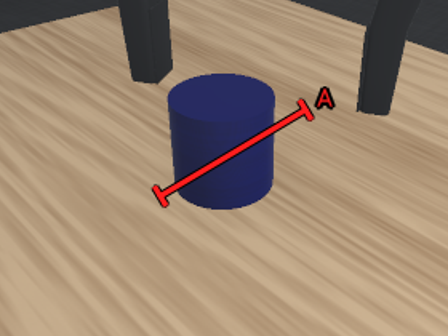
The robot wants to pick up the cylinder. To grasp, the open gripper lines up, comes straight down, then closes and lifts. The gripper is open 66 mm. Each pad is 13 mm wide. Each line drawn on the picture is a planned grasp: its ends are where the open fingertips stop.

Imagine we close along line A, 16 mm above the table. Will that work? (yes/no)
yes
